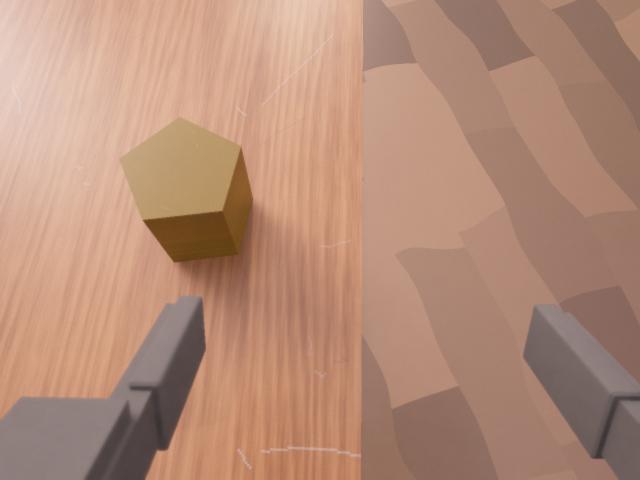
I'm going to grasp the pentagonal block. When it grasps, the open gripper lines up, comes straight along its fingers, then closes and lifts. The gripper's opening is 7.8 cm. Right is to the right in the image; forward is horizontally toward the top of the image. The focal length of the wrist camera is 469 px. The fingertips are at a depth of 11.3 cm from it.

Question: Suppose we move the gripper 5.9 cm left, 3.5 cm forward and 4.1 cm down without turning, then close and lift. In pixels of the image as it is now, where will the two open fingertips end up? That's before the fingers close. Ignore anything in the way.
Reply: (67, 250) and (292, 255)

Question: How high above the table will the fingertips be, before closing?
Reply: 2.4 cm

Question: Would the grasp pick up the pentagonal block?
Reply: No
